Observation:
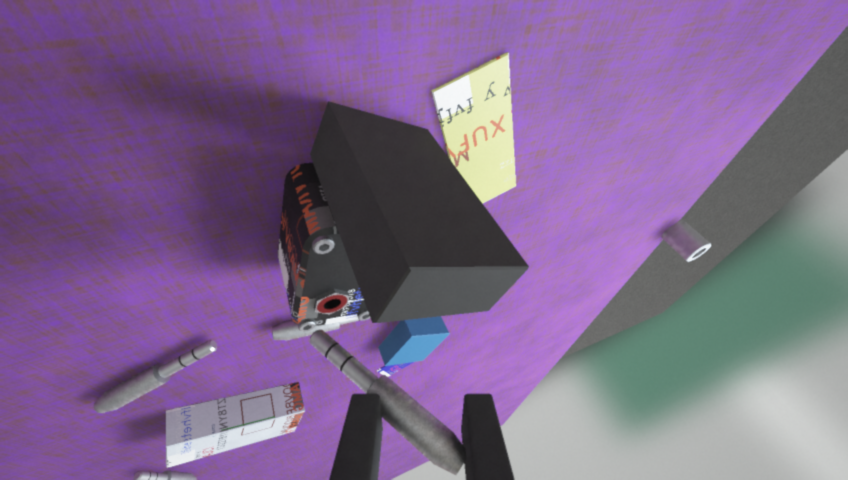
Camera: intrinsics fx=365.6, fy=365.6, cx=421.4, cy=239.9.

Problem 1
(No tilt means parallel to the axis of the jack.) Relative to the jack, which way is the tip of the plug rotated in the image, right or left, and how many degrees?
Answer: Left, 29 degrees

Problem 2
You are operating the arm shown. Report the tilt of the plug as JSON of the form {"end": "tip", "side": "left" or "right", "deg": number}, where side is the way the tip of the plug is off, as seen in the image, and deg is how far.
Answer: {"end": "tip", "side": "left", "deg": 29}

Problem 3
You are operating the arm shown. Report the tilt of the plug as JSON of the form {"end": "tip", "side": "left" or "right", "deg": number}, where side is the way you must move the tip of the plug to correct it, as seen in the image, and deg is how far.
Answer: {"end": "tip", "side": "right", "deg": 29}

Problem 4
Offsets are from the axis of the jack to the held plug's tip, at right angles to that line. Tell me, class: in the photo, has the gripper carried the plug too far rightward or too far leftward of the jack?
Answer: It has carried it too far leftward.

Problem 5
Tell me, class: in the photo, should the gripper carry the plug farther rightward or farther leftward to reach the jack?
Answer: It should carry it farther rightward.

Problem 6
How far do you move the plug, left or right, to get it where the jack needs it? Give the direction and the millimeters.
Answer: 9.2 mm right
